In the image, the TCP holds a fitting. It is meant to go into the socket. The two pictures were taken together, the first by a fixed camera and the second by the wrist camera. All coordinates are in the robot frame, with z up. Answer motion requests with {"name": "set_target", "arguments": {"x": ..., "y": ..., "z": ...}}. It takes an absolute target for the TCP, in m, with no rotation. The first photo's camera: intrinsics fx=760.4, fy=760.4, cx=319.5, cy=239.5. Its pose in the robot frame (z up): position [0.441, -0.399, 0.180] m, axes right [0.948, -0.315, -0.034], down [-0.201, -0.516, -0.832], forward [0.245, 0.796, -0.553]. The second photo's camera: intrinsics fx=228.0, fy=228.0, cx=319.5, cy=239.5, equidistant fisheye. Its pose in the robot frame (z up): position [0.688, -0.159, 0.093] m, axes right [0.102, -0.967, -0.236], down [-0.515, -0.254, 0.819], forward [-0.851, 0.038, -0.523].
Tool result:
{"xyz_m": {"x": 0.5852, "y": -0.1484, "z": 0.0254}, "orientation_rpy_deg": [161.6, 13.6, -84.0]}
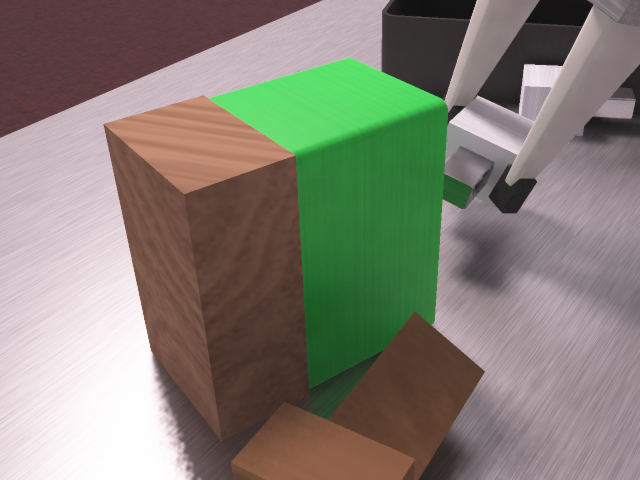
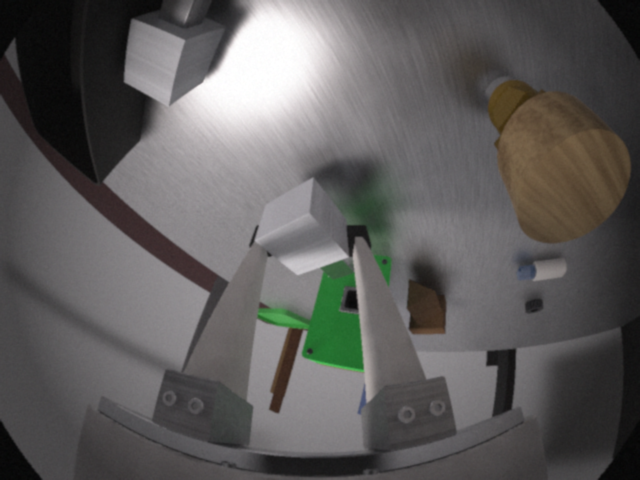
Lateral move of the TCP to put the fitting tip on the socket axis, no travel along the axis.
{"name": "set_target", "arguments": {"x": 0.5880, "y": -0.1576, "z": 0.0331}}
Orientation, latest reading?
[161.6, 13.6, -84.0]
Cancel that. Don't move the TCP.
{"name": "set_target", "arguments": {"x": 0.5852, "y": -0.1484, "z": 0.0254}}
